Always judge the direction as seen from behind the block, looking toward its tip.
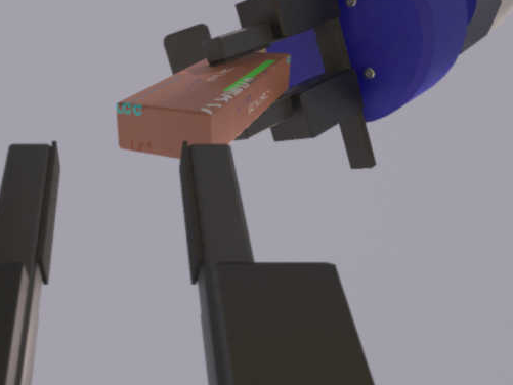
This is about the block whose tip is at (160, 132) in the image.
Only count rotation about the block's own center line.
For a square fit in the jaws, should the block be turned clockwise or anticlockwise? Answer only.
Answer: clockwise
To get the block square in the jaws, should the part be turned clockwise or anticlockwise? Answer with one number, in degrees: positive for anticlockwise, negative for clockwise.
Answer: -20
